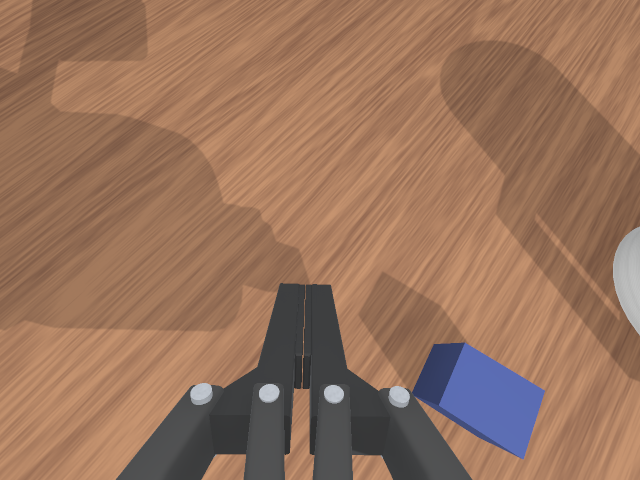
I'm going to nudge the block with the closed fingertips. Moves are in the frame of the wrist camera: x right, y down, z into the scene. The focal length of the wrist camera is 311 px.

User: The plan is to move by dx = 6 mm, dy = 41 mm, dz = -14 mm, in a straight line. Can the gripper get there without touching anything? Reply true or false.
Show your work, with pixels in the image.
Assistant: Path of the gripper's tip: (305, 298) to (321, 425)
Height above the table: 13 mm to 13 mm
Nothing is in the way.
Answer: true

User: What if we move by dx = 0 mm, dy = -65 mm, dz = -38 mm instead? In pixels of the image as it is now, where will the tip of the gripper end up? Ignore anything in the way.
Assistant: (298, 83)
